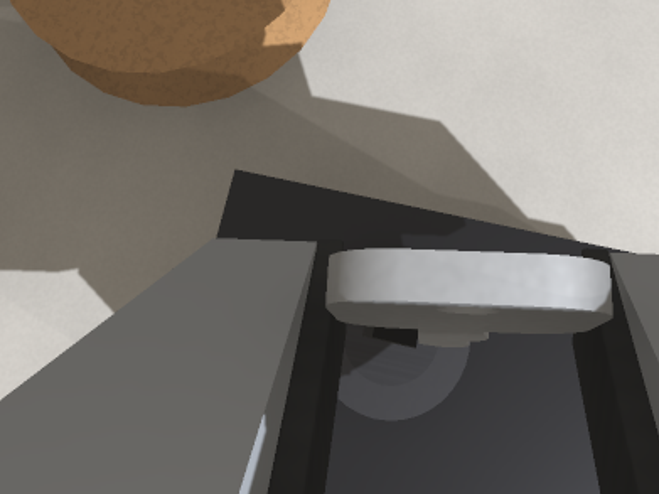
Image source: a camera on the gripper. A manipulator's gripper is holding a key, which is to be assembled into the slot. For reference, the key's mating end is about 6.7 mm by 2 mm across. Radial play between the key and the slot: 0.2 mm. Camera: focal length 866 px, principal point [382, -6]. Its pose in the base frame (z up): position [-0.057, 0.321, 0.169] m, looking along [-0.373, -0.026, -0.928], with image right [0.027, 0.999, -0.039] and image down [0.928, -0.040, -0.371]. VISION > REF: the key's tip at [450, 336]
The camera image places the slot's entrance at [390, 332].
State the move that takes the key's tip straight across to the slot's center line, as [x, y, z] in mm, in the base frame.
[-0.8, -7.0, 0.0]
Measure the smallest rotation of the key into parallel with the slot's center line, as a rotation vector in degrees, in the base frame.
[0, 4, 0]
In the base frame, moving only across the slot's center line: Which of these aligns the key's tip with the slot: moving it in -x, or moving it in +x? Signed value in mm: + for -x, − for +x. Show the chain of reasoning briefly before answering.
Move right ≈ -7.0 mm, along [0.03, 1.00, 0.00]
Move down in the image ≈ -0.6 mm, along [1.00, -0.03, 0.00]
x: -7.0 × 0.03 + -0.6 × 1.0 = -0.8 mm
Answer: +0.8
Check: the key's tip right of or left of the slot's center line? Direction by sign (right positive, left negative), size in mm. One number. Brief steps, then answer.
Leading end at [450, 336], slot at [390, 332]
Gap along the axis ≈ 22.3 mm
Pushed straight in, it lands at [444, 337]
Its miss has a component of 53.9 px right
Scale that way ≈ 7.7 px/mm
Offset = 53.9 / 7.7 = 7.0 mm
Answer: +7.0
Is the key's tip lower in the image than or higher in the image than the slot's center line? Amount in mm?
0.6 mm lower
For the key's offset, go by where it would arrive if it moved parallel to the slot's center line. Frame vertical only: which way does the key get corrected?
Toward the top
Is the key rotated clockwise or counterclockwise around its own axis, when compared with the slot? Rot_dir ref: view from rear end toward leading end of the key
counterclockwise
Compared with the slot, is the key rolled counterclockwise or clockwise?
counterclockwise
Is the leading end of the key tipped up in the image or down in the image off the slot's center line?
down
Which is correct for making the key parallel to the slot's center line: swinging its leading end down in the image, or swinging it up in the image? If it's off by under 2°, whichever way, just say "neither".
up
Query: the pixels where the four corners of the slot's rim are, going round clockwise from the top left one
[366, 316], [419, 328], [415, 348], [362, 336]
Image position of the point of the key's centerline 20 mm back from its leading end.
[457, 317]
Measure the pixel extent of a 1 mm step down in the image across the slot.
8.2
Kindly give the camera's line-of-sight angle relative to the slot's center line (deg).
2
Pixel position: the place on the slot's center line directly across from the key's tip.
[384, 330]
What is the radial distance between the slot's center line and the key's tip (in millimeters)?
7.0
